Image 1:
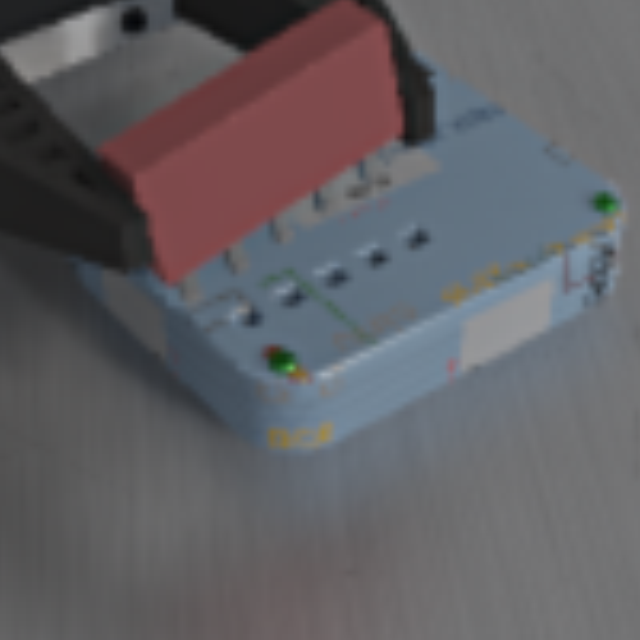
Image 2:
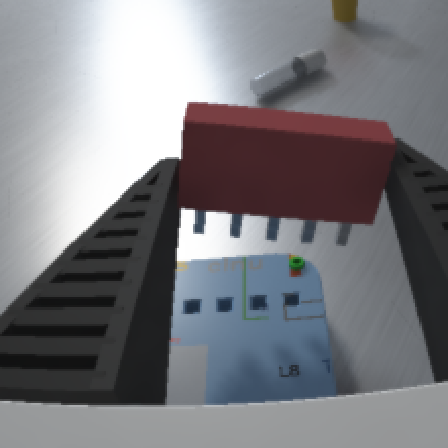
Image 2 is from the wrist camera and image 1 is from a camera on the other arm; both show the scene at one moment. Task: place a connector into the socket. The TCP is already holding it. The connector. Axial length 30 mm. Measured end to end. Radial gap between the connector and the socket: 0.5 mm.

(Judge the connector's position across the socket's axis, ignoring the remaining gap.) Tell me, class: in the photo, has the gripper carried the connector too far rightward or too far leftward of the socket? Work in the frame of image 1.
It has carried it too far leftward.

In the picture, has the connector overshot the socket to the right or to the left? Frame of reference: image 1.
It has overshot to the left.

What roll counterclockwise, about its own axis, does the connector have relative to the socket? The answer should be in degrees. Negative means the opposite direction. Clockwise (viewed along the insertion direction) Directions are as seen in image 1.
0.0

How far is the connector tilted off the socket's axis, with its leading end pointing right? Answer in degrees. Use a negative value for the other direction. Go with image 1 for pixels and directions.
+9.6

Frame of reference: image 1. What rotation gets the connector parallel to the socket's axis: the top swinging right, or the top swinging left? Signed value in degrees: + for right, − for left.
+9.6

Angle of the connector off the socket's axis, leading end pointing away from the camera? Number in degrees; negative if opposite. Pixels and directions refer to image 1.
+7.7

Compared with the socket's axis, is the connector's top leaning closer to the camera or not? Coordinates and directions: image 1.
Yes

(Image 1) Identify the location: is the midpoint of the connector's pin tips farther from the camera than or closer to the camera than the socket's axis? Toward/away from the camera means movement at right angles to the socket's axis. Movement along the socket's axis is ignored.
Closer

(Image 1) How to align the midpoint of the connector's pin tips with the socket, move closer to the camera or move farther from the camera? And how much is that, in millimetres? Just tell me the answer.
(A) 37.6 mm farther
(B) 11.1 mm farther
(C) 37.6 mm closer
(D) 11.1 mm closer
B
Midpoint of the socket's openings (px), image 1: [332, 275]
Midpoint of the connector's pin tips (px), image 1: [283, 237]
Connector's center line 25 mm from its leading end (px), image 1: [249, 108]
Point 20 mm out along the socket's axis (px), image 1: [333, 170]
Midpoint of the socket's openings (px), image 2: [225, 304]
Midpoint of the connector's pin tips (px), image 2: [270, 237]
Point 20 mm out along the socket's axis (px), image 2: [212, 242]
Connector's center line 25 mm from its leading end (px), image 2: [287, 141]
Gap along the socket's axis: 16.3 mm
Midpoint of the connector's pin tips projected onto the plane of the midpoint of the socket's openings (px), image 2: [276, 286]
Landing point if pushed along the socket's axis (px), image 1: [284, 323]
